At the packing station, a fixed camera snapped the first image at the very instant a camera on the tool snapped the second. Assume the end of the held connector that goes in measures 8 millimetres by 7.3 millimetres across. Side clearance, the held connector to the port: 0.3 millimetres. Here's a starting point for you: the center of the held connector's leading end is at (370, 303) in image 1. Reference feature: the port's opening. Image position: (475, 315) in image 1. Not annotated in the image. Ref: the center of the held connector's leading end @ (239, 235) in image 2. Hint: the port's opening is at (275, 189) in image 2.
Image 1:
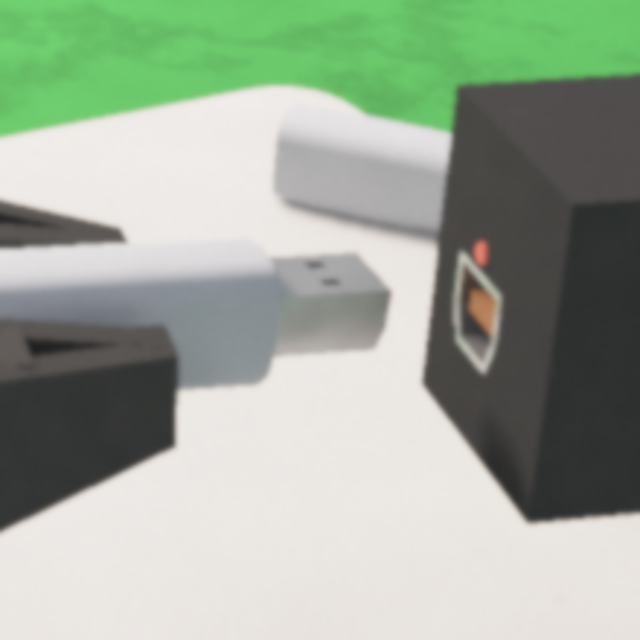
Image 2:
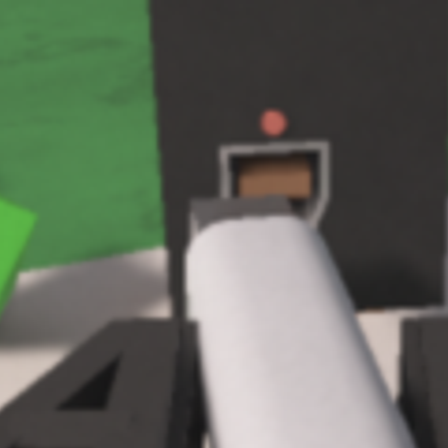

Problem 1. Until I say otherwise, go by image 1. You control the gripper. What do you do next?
Swing the held connector's tail end 6° further from the camera, pivoting on its tip. Shift the held connector 2 mm toward the bottom of the picture and 3 mm nearer to the camera. Then slide it straight in.
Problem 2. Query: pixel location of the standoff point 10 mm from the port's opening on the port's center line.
(377, 323)
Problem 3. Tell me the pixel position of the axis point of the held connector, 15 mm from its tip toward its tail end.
(228, 312)
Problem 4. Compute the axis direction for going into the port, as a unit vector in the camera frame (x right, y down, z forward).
[0.98, -0.06, 0.19]
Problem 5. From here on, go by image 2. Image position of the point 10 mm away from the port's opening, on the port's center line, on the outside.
(283, 237)
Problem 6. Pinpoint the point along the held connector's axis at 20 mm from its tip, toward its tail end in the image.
(270, 343)
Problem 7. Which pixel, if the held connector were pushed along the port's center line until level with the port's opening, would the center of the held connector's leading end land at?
(235, 191)
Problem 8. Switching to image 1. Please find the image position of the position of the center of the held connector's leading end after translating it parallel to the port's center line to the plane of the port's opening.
(461, 296)
